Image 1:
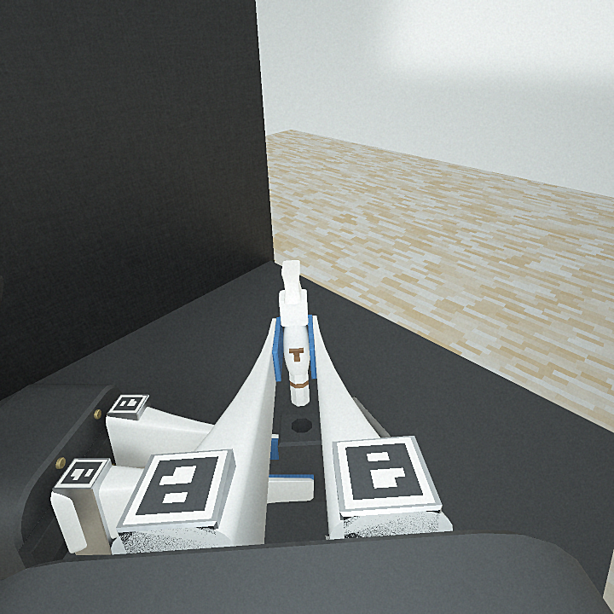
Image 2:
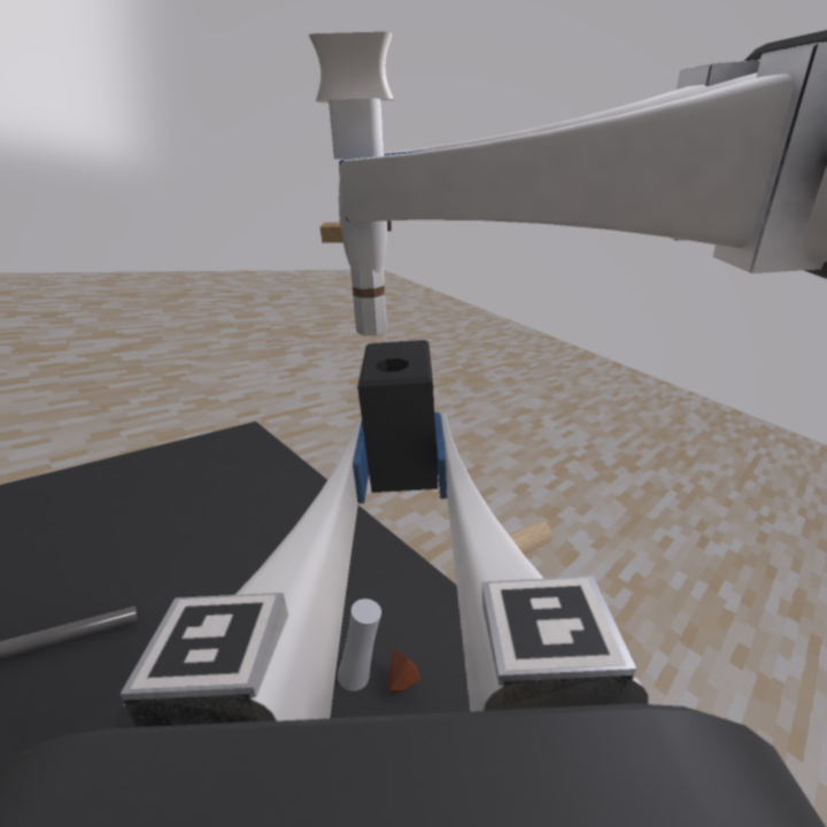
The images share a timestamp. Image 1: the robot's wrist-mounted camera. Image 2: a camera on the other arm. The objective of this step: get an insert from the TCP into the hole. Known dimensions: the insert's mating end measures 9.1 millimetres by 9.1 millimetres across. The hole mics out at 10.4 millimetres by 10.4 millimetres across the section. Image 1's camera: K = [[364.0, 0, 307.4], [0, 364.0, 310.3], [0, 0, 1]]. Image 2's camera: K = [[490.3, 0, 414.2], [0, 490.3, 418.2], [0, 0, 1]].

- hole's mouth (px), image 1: (301, 425)
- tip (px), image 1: (300, 400)
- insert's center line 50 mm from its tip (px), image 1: (294, 313)
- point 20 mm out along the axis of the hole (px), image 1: (299, 393)
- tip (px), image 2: (371, 331)
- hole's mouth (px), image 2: (392, 364)
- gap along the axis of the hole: 11 mm
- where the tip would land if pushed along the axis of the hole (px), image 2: (375, 365)
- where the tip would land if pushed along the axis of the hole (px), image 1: (301, 418)
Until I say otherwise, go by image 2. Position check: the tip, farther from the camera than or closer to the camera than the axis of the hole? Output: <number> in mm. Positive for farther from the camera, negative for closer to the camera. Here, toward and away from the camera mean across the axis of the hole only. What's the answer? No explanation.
1
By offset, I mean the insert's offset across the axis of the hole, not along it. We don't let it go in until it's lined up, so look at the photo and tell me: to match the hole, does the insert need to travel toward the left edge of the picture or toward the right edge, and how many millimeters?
Toward the right edge, 5 mm
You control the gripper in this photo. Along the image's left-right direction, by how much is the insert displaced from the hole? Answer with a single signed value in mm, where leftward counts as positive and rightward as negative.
+5 mm
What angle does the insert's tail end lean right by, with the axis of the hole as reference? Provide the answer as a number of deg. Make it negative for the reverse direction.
2.2
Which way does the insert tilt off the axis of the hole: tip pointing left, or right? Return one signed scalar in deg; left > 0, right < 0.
2.2
